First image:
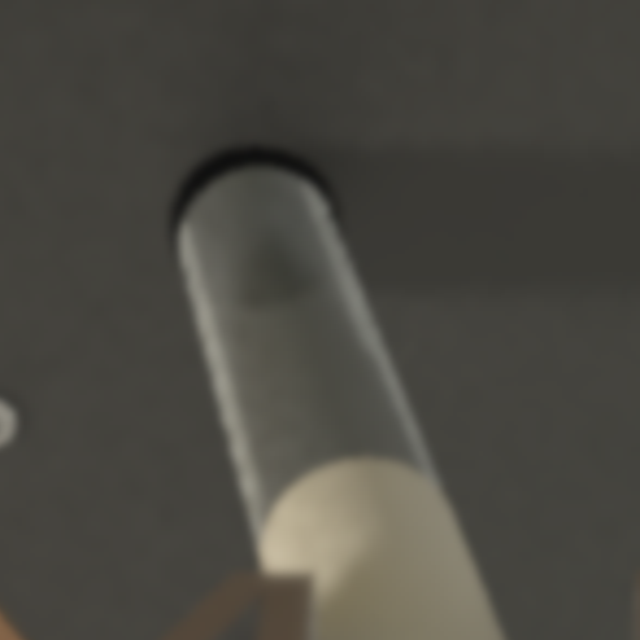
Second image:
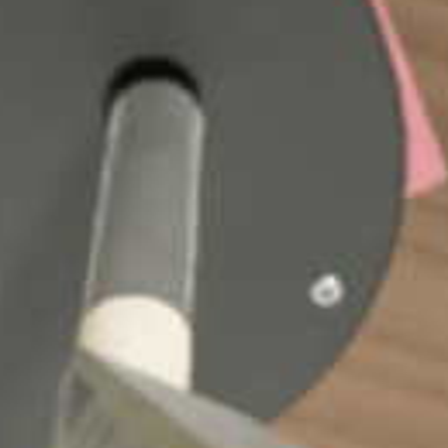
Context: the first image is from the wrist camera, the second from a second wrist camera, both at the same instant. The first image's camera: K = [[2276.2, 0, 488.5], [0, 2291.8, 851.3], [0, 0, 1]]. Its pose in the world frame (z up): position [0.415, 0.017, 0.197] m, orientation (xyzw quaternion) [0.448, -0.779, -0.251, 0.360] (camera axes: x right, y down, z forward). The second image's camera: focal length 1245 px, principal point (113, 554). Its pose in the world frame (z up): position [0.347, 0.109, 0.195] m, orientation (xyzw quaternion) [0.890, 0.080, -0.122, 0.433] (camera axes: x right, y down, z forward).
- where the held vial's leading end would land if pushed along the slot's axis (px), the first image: (256, 219)
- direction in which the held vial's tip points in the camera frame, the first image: [-0.21, -0.61, 0.76]
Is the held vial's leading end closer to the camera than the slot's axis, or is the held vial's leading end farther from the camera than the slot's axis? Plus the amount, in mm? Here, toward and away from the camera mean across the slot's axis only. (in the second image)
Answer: 0.3 mm farther
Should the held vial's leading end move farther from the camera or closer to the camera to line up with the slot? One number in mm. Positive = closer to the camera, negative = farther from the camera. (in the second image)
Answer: 0.3
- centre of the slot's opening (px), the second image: (151, 105)
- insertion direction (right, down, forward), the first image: [-0.09, -0.62, 0.78]
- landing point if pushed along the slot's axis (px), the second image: (156, 108)
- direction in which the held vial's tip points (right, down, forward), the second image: [0.07, -0.76, 0.65]
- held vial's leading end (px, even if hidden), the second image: (156, 119)
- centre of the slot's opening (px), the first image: (256, 229)
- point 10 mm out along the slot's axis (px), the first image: (258, 289)
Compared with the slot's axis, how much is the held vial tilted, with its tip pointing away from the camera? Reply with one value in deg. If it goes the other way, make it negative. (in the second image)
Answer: -6
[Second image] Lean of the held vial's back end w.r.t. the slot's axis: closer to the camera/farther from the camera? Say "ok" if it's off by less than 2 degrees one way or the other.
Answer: farther
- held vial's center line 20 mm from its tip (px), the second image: (147, 213)
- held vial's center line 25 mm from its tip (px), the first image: (311, 403)
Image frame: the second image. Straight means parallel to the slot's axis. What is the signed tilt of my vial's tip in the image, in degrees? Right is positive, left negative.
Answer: 3°
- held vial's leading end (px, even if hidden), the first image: (256, 238)
